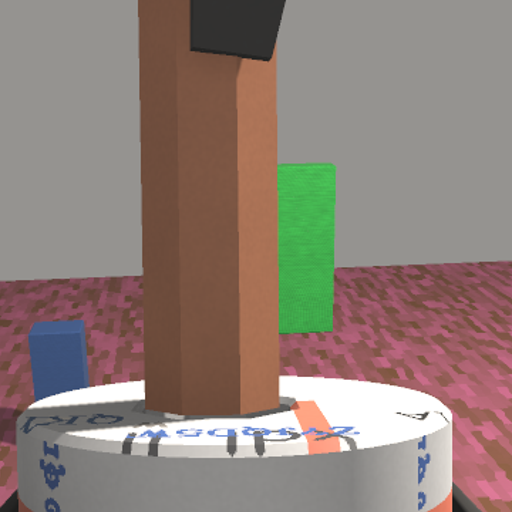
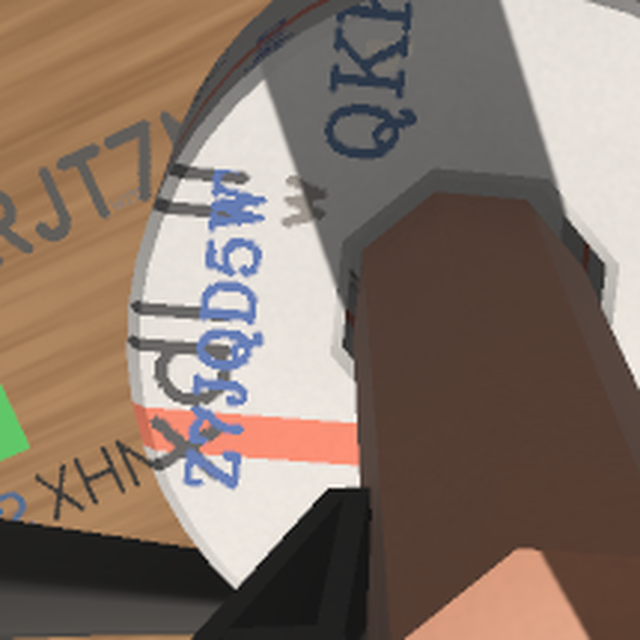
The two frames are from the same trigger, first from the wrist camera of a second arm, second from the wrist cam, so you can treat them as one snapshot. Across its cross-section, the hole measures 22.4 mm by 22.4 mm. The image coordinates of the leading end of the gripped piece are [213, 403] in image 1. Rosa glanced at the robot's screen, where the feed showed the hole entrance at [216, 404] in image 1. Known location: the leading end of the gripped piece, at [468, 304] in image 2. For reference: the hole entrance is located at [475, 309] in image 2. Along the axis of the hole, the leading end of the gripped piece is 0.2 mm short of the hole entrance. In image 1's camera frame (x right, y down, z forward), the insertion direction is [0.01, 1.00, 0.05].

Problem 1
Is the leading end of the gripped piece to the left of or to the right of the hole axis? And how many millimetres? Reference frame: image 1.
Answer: 0.5 mm left
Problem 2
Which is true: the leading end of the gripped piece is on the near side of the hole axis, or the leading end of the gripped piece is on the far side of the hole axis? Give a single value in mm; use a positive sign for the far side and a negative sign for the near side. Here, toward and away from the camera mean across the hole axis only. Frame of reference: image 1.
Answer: -0.6
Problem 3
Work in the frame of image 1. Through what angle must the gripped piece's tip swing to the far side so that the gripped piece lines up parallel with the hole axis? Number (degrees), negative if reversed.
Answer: 0
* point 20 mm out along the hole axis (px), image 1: [214, 270]
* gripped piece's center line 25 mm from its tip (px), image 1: [210, 235]
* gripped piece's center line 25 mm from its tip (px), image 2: [492, 401]
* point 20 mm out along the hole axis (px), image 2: [494, 385]
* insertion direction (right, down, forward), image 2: [-0.10, -0.13, 0.99]
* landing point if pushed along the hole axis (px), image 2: [468, 303]
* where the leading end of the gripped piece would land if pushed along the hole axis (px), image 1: [213, 405]
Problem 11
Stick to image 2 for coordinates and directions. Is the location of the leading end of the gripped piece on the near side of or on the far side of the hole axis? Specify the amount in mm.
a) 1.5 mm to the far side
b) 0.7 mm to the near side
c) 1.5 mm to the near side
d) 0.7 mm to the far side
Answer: b
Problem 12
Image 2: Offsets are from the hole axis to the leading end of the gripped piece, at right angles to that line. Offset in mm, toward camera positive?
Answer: 0.7 mm
